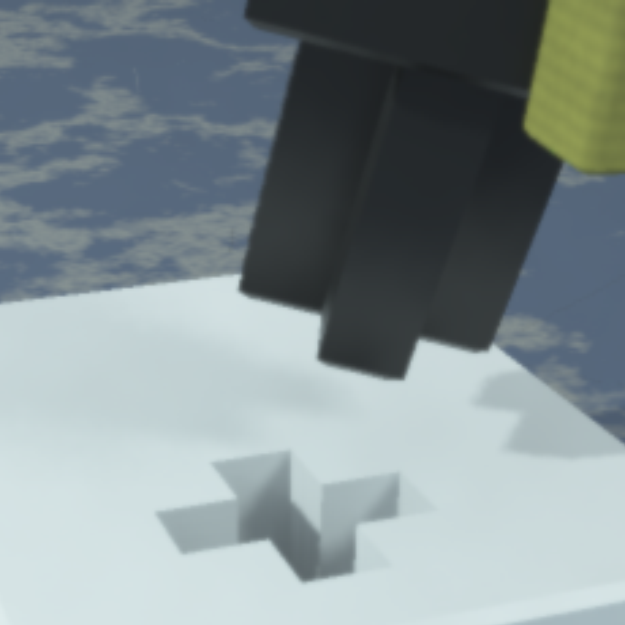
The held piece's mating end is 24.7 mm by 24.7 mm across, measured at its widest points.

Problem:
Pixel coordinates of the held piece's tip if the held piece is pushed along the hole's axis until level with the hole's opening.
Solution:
[357, 432]
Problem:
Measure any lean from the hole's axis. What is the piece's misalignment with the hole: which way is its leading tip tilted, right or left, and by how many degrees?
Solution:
Left, 13 degrees
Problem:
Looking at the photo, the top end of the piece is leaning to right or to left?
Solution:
right
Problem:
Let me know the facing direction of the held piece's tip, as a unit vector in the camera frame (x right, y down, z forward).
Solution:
[-0.21, 0.69, 0.69]
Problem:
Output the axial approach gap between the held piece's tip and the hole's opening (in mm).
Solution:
13 mm
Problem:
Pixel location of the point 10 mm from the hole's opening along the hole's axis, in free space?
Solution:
[298, 411]
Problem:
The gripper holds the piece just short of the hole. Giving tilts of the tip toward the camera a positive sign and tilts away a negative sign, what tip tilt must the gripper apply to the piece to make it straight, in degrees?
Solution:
+11°
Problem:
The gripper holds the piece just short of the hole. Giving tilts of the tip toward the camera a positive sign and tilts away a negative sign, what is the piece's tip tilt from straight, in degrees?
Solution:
-11°
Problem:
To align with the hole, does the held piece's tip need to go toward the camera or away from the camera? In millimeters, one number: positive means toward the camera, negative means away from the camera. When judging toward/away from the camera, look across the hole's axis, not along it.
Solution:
18
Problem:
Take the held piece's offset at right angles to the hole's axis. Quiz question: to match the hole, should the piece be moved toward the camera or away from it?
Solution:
Toward it
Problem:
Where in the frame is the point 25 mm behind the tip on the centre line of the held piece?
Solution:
[440, 64]
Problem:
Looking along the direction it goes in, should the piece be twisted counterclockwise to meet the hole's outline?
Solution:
Yes.
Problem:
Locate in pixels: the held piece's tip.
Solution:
[362, 309]
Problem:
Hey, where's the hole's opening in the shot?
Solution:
[296, 511]
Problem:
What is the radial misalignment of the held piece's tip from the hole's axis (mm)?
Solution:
18 mm
